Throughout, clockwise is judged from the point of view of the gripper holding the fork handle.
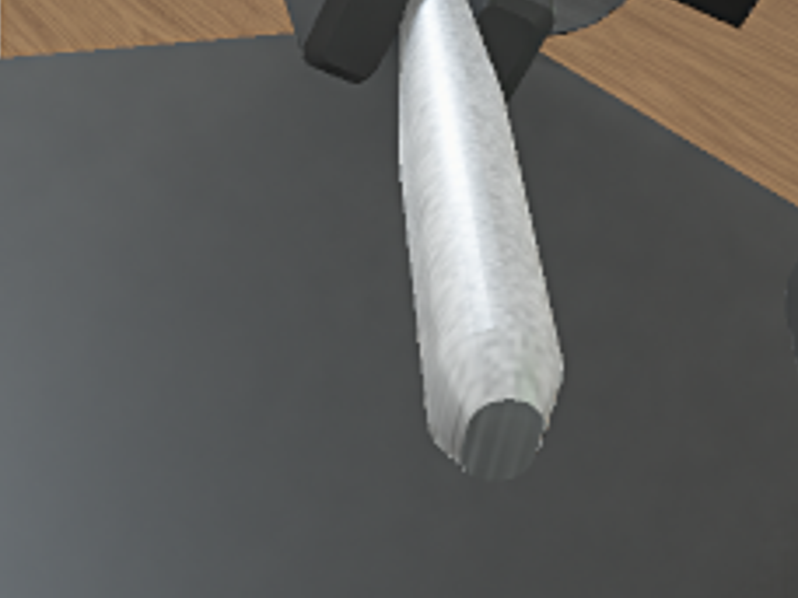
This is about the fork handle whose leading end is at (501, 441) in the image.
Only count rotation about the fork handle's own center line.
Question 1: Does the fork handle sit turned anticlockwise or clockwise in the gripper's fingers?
Clockwise

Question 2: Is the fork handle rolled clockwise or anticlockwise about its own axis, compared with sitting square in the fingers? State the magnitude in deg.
Clockwise, 19°
